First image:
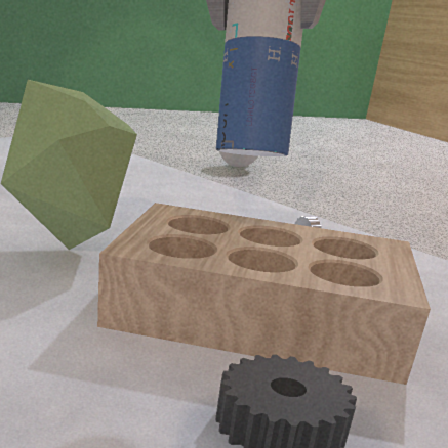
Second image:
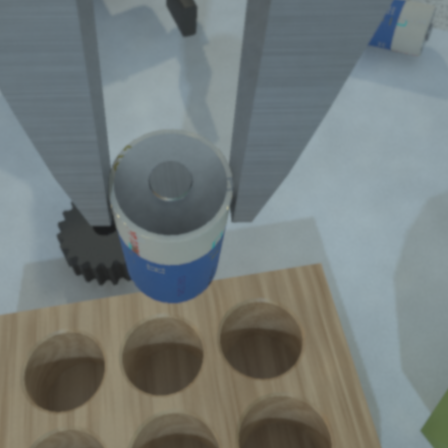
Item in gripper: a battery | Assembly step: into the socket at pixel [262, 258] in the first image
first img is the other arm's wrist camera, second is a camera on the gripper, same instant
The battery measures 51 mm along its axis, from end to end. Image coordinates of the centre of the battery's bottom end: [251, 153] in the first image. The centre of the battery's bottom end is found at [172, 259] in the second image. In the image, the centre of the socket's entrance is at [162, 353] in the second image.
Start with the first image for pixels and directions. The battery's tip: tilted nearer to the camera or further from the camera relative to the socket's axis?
Nearer
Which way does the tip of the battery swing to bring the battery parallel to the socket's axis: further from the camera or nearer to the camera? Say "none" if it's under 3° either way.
Further
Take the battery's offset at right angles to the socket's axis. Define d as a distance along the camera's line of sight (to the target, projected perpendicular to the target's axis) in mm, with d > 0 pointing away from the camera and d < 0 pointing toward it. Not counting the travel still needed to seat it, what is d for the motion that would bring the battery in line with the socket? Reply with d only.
9.0
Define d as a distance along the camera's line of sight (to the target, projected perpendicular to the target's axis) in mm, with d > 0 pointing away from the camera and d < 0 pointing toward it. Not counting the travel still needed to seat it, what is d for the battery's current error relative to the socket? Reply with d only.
-9.0
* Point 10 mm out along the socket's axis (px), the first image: [266, 234]
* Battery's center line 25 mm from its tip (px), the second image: [171, 226]
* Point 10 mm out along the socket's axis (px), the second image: [158, 341]
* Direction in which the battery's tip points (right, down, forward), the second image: [0.00, 0.40, 0.92]
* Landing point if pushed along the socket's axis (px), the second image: [185, 322]
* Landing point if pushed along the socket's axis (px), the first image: [236, 262]
